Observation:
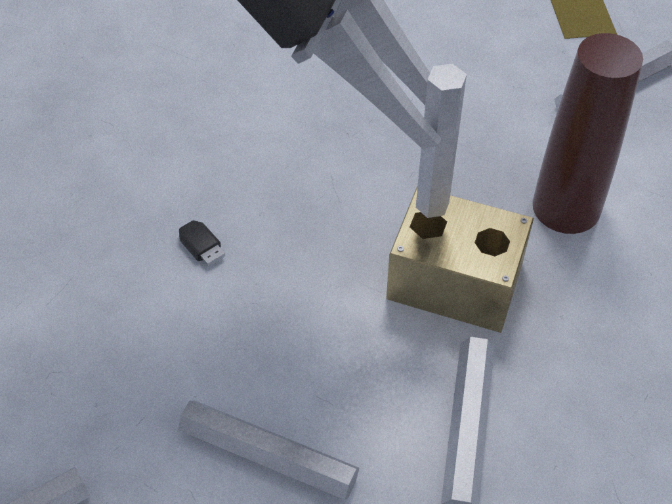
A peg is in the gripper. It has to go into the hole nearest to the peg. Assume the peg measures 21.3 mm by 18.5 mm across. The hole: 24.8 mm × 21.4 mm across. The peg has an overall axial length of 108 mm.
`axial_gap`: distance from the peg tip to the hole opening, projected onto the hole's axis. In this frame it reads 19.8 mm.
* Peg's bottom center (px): (432, 205)
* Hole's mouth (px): (428, 224)
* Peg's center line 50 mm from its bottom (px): (438, 150)
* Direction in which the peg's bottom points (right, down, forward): [0.00, 0.59, 0.80]
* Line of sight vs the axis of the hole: 38°
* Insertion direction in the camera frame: [0.00, 0.59, 0.80]
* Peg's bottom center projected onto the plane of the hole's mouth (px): (430, 224)
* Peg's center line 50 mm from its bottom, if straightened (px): (439, 150)
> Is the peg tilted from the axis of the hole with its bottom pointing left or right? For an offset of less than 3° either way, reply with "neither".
neither
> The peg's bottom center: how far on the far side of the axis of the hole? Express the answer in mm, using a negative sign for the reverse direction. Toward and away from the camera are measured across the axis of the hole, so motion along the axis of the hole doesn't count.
-0.3
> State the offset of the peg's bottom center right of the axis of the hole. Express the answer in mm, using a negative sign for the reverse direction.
1.1
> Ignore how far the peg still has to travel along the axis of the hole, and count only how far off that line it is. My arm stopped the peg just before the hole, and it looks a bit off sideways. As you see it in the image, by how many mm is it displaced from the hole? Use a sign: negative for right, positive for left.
-1.1 mm
